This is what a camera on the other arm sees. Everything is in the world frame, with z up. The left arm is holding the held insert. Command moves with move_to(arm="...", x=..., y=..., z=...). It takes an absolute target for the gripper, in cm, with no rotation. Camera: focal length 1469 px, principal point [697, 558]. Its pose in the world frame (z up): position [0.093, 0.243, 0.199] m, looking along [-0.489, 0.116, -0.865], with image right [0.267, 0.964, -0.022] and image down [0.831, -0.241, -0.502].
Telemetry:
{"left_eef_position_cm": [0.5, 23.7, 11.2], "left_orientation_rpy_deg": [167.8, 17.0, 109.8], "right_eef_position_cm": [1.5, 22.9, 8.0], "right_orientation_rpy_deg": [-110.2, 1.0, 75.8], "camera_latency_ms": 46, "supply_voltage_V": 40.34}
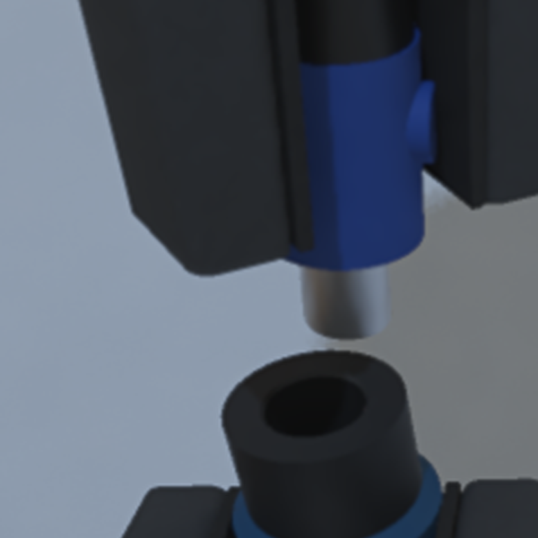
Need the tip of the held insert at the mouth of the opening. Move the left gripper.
move_to(arm="left", x=1.2, y=23.3, z=11.1)
